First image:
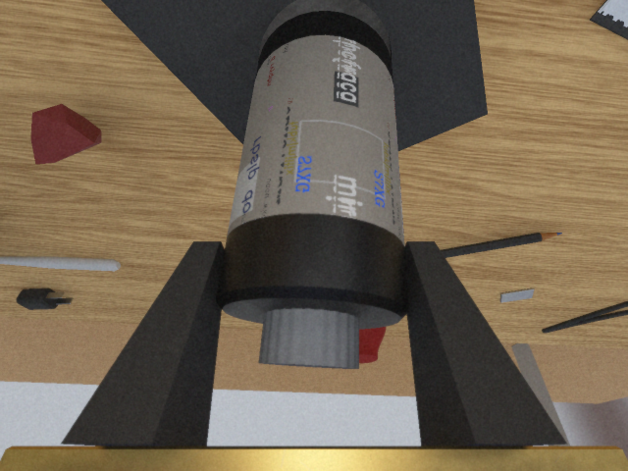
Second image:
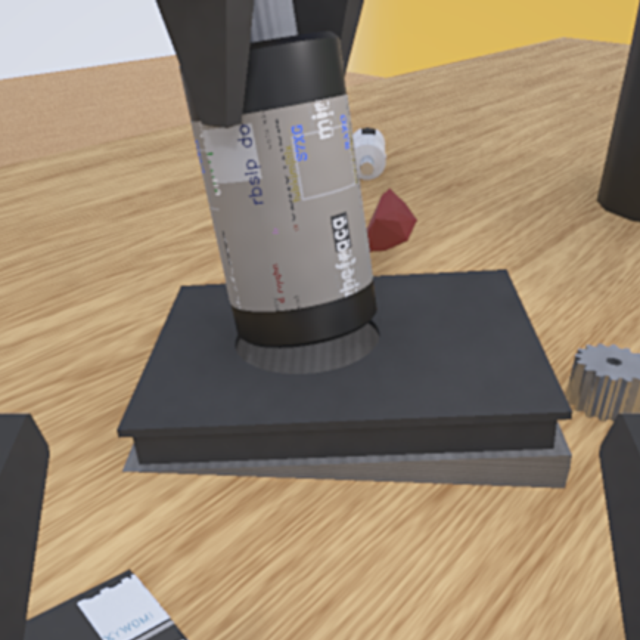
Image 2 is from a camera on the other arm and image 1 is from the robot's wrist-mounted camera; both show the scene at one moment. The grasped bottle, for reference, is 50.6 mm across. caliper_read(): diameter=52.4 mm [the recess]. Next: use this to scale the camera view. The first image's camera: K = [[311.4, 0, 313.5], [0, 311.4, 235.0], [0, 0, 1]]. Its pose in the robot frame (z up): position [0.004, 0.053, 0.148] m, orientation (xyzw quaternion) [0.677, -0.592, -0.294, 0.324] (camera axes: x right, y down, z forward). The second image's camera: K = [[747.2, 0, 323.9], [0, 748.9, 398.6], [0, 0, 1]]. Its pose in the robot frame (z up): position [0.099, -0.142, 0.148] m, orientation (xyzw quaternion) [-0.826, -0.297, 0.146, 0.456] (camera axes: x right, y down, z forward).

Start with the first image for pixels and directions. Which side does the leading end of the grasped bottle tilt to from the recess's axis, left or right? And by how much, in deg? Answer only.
6 deg right

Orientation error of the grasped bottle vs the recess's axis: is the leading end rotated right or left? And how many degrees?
6 deg right

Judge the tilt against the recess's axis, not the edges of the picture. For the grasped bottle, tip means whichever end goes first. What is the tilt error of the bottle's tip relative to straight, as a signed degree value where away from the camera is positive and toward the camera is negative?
-9°
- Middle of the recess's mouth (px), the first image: (324, 71)
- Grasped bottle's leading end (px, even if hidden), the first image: (324, 76)
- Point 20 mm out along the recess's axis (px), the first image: (327, 101)
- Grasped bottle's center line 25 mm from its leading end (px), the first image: (322, 126)
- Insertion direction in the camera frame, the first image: [-0.03, -0.83, 0.55]
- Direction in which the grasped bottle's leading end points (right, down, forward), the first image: [0.05, -0.91, 0.40]
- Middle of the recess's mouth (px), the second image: (307, 336)
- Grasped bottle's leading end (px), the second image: (307, 324)
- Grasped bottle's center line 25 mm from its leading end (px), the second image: (295, 255)
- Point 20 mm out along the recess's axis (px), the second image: (302, 285)
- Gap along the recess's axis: 4.9 mm
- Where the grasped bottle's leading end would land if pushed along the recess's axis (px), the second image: (308, 336)
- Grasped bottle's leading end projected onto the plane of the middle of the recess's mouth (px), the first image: (324, 70)
